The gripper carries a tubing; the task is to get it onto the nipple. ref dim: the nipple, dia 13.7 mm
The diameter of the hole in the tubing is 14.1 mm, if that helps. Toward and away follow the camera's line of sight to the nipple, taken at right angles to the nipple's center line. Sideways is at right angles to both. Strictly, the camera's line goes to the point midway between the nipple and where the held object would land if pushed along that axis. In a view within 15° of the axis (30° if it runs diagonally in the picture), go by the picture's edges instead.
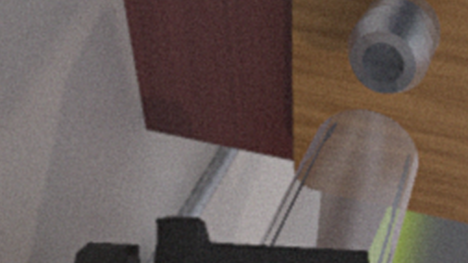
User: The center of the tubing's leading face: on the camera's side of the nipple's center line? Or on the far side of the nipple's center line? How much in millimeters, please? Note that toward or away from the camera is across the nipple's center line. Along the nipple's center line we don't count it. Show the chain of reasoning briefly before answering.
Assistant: Leading end at [365, 155], nipple at [383, 63]
Gap along the axis ≈ 10.8 mm
Pushed straight on, it lands at [382, 121]
Its miss has a component of 51.7 px away from the camera
Scale that way ≈ 5.3 px/mm
Offset = 51.7 / 5.3 = 9.8 mm
So: far side, 9.8 mm
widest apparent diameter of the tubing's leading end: 107 px
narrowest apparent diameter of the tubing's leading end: 86 px
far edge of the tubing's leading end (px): [346, 192]
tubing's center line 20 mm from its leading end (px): [333, 238]
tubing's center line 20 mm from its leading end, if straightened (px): [326, 236]
